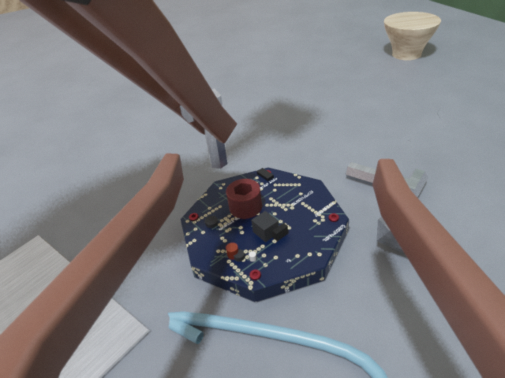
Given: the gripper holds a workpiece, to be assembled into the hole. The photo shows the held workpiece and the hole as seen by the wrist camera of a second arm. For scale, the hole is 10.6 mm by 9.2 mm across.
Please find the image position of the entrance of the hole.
(243, 189)

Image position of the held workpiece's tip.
(219, 164)

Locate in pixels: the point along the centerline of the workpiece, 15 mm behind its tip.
(215, 141)

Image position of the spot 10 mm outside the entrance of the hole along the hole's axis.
(240, 174)

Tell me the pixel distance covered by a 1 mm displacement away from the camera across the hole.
1.2

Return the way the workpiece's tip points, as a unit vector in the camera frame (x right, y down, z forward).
[0.08, 0.75, 0.66]

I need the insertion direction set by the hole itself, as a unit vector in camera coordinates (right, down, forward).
[0.10, 0.76, 0.64]

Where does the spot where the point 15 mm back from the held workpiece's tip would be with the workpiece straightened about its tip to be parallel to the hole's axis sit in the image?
(214, 141)

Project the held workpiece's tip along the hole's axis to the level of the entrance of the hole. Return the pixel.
(221, 174)

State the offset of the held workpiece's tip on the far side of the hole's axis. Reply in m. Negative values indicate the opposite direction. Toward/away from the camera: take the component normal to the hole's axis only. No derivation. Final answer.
0.016

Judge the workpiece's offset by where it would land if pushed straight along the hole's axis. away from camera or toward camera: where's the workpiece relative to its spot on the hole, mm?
away from camera, 16 mm
